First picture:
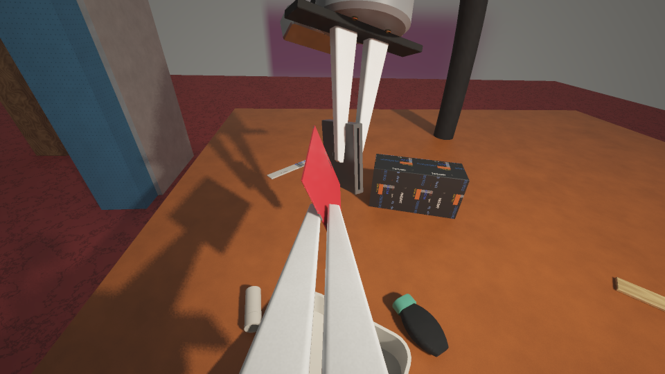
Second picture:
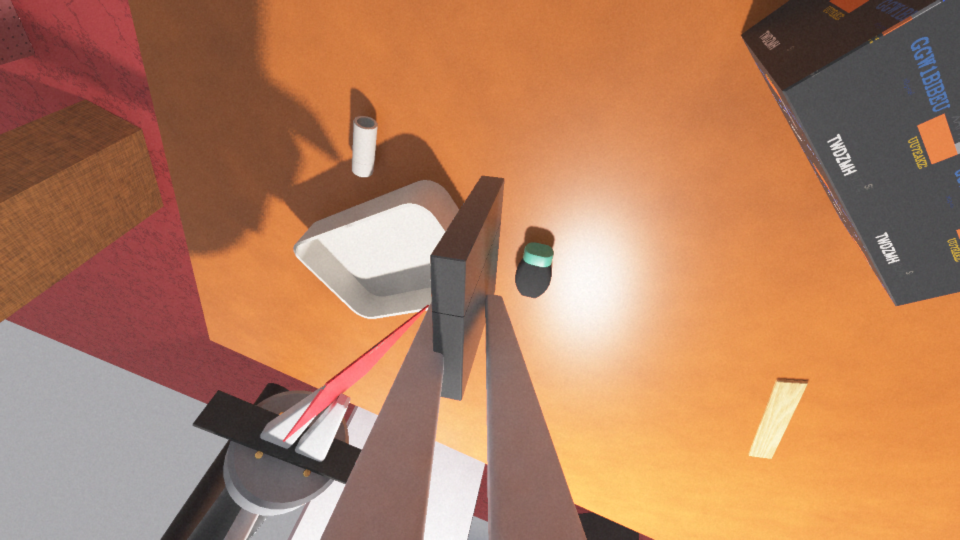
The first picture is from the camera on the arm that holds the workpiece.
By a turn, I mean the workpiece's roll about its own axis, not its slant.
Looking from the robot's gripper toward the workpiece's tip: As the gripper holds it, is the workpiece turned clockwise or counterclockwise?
counterclockwise
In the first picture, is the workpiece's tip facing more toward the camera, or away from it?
away
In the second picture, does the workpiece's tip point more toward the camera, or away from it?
toward
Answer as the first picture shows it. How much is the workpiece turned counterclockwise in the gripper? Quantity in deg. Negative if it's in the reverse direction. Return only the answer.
25
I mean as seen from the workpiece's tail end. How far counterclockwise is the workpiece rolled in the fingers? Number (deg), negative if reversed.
25
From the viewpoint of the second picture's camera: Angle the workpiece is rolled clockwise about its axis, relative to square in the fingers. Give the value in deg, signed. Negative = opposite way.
25
